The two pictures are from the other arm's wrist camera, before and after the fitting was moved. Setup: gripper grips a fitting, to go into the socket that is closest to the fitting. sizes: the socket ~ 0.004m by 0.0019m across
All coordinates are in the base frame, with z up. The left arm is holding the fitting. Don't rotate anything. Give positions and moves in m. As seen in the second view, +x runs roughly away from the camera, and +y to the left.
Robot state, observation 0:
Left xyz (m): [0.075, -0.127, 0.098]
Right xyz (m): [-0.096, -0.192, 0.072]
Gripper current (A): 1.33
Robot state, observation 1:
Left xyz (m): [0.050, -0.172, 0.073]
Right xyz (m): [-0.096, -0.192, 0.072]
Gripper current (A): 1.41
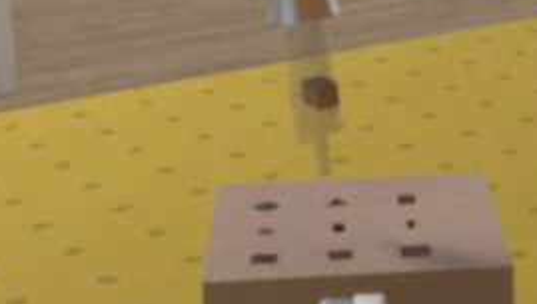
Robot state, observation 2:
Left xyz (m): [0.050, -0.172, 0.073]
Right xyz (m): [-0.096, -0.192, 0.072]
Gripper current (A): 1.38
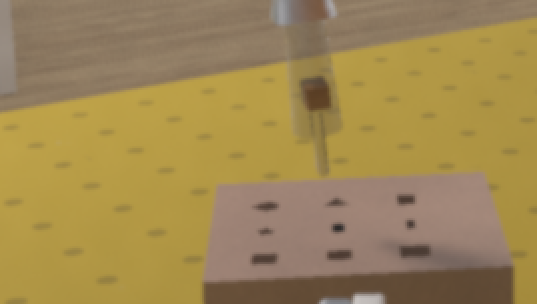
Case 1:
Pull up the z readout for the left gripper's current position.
0.073
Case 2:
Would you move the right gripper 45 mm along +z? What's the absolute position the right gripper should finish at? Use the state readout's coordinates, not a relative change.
[-0.096, -0.192, 0.117]
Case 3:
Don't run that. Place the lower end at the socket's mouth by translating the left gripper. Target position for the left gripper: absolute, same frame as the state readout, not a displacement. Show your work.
Now at [0.050, -0.172, 0.073]
Move by [0.001, -0.002, -0.010]
x: 0.050 + 0.001 = 0.051
y: -0.172 - 0.002 = -0.174
z: 0.073 - 0.010 = 0.063
Answer: [0.051, -0.174, 0.063]
